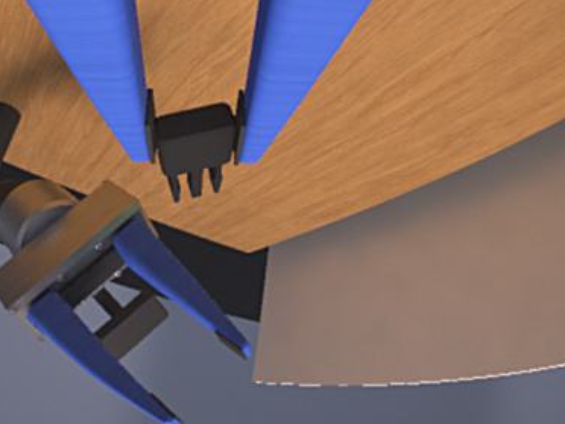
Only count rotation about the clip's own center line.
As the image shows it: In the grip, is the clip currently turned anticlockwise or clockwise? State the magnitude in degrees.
Anticlockwise, 16 deg
